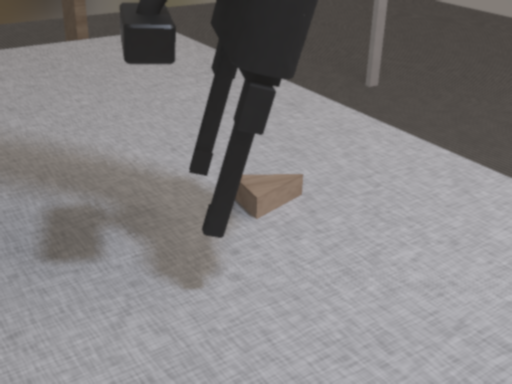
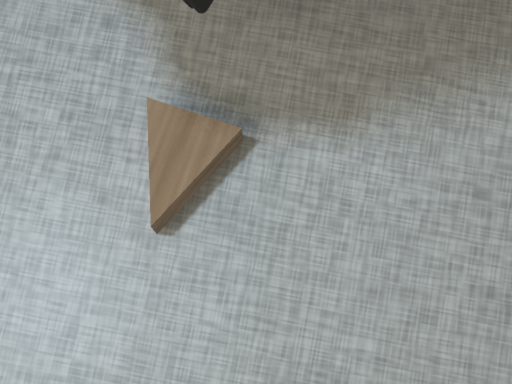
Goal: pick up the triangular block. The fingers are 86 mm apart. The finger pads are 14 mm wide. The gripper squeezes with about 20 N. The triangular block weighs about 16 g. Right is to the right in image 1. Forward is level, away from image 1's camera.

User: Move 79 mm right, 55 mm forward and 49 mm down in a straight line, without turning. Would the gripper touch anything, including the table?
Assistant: Yes.
